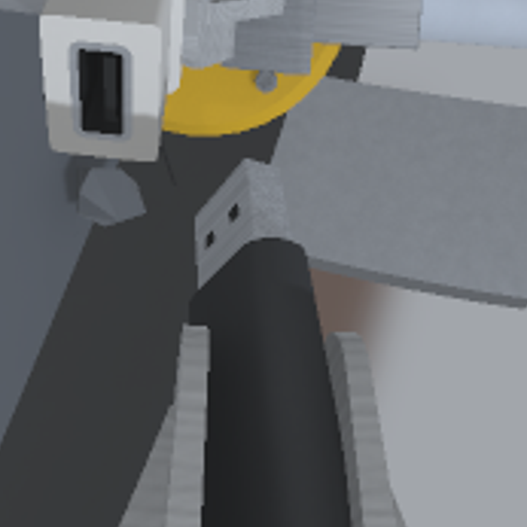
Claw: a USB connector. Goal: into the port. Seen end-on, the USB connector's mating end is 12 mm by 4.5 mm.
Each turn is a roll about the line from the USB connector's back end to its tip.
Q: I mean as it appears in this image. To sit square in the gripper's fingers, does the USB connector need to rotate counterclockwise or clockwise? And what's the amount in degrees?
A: 24 degrees counterclockwise
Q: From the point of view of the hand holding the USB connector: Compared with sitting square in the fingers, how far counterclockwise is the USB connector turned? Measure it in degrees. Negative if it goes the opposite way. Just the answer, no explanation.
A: -24
